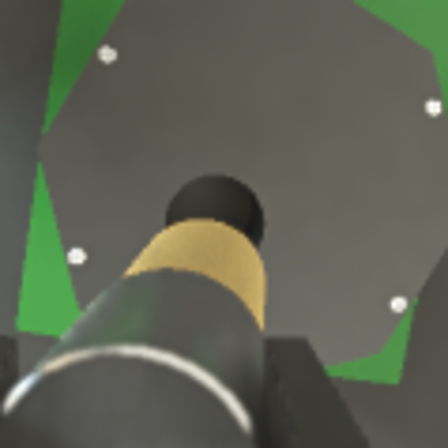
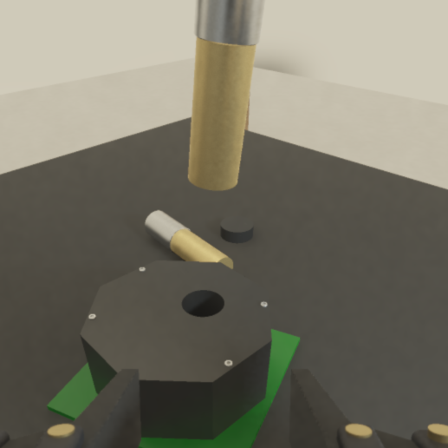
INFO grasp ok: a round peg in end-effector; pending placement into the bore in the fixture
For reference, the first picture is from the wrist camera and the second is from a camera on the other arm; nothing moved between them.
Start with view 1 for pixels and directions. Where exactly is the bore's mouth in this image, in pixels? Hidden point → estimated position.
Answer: [214, 224]
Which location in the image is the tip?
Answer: [200, 283]
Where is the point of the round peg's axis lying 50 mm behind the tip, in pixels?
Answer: [178, 342]
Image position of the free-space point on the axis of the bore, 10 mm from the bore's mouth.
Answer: [216, 229]
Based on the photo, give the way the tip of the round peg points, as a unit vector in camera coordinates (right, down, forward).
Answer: [0.11, -0.09, 0.99]
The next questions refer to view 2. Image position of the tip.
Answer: [212, 178]
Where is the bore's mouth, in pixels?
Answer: [203, 303]
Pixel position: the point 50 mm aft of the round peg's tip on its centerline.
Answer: [223, 74]
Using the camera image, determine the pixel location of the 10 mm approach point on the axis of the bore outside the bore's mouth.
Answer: [202, 290]
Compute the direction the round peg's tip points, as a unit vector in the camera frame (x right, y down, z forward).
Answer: [-0.11, 0.74, 0.66]
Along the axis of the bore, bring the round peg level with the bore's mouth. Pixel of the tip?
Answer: [213, 304]
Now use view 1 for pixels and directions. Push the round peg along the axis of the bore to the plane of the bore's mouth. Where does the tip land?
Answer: [189, 225]
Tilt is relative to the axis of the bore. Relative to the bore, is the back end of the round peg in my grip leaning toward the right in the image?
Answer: No
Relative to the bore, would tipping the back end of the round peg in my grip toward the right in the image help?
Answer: Yes
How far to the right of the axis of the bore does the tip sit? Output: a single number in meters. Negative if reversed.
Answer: -0.0071
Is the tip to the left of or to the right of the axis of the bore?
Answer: Left
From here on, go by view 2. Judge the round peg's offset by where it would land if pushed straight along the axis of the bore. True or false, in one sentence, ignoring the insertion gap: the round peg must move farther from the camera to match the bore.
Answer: True, it must move farther from the camera.
